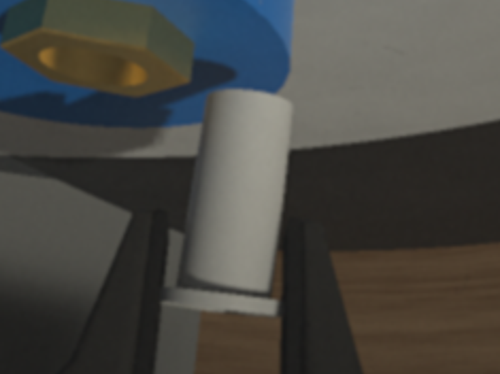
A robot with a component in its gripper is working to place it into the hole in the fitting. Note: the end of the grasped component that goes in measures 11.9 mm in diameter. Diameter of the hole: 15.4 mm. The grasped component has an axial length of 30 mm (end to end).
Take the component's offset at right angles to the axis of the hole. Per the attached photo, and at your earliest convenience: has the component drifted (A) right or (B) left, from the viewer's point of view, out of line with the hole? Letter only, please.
A
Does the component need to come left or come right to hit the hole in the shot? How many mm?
Left, 22 mm
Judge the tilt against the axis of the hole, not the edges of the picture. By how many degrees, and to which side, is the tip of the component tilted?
2.1° to the right
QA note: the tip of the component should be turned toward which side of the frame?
Left
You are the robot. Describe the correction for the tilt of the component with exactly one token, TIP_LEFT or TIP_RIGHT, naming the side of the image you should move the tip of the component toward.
TIP_LEFT
